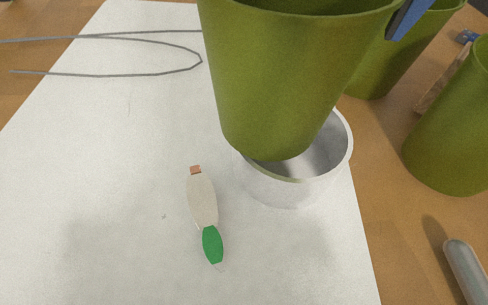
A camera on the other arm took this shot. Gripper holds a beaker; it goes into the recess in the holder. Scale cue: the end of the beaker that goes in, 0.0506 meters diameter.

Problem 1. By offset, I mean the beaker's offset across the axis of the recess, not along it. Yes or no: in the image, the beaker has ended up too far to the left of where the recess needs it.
Yes

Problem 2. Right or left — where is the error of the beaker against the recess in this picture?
Left

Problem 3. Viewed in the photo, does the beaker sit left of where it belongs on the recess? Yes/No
Yes
